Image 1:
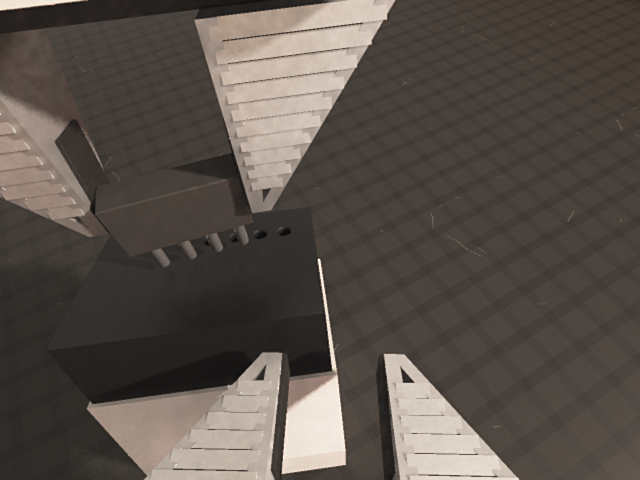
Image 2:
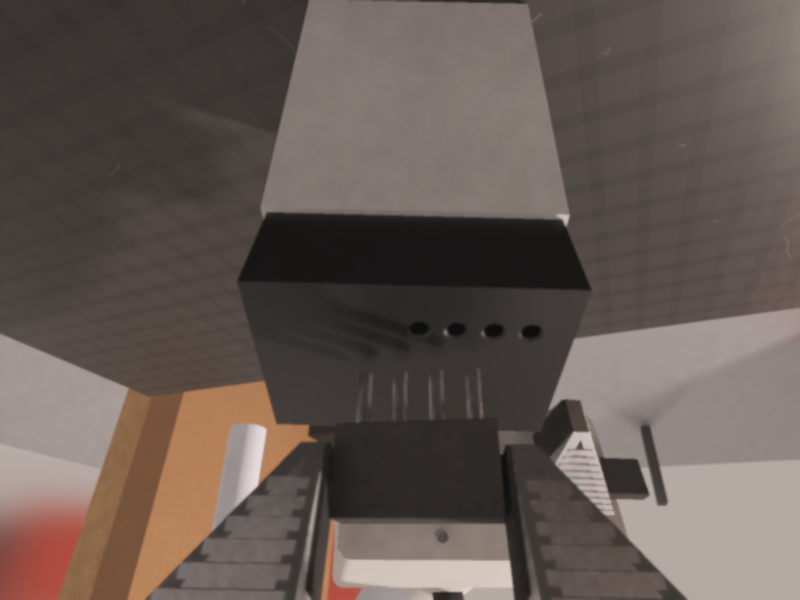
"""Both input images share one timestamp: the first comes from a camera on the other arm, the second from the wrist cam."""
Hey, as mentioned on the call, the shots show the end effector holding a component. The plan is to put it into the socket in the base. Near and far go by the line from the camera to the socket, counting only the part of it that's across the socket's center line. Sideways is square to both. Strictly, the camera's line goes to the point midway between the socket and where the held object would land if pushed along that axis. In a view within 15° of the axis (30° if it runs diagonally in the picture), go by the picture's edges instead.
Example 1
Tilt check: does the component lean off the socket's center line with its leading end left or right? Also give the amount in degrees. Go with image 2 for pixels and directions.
1 degree right

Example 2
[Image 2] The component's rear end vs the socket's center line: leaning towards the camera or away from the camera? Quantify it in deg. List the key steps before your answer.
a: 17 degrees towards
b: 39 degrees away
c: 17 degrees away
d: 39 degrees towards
If it were straight, the component would be seen about 50° from end-on
It's seen about 67° from end-on
Its rear end leans 67 - 50 = 17° away from the camera, so its leading end points towards the camera
Final answer: c

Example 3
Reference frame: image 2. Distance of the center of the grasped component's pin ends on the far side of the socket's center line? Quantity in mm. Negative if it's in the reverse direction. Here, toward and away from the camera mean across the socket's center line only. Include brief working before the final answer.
Image 2: leading end at (417, 372), socket at (475, 331)
Image 1: leading end at (204, 251), socket at (247, 235)
Let g be the gap along the axis, d the offset away from image 2's camera, and s the offset to the right in image 2
s ≈ -12.9 mm
In image 2 it looks 7.5 mm out along the axis: 0.72 g + 0.69 d + 0.06 s = 7.5
In image 1 it looks -1.5 mm out along the axis: 0.81 g - 0.58 d - 0.05 s = -1.5
Solving: g = 3.4 mm, d = 8.4 mm
Final answer: 8.4

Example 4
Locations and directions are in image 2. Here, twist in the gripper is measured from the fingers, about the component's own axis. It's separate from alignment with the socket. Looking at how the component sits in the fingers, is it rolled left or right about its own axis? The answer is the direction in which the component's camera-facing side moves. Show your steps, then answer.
Across its leading end, its midline runs from (359, 375) to (478, 369)
Square in the fingers, that would run from (358, 371) to (478, 372)
So it's rolled about 9° left
Final answer: left

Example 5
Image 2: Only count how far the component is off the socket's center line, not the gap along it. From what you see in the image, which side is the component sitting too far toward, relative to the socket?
The left

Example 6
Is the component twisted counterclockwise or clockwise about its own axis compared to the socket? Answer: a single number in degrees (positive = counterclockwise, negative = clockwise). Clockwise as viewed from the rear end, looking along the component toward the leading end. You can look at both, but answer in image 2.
11

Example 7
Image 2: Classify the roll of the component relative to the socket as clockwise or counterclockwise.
counterclockwise
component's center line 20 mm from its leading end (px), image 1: (181, 209)
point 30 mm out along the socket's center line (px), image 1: (226, 151)
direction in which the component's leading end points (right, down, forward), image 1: [0.05, 0.57, 0.82]
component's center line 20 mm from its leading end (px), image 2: (417, 464)
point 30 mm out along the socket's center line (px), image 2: (490, 459)
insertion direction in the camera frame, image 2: [0.02, -0.67, 0.74]
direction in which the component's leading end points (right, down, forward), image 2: [0.02, -0.86, 0.52]
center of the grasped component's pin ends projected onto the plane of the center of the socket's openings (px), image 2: (417, 360)
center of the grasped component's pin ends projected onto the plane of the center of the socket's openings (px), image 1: (207, 260)
